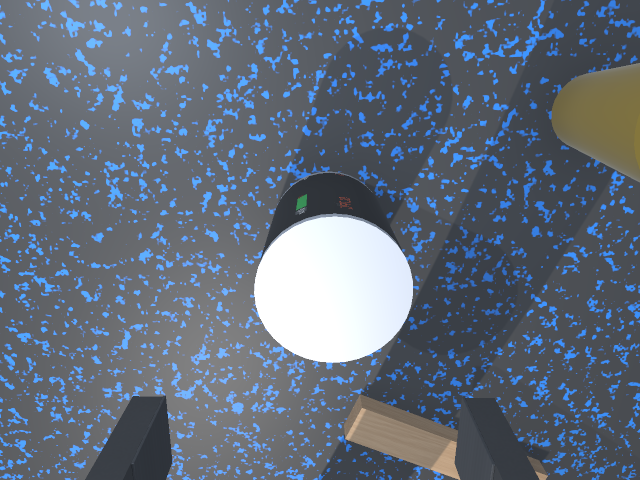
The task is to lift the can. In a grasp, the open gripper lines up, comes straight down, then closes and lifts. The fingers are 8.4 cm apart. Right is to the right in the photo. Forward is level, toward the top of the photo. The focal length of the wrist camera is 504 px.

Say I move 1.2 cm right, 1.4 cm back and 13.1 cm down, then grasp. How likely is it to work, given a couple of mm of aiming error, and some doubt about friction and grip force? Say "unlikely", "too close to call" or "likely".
likely

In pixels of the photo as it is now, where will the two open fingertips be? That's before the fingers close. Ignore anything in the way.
(260, 290) and (413, 291)

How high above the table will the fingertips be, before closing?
7.2 cm
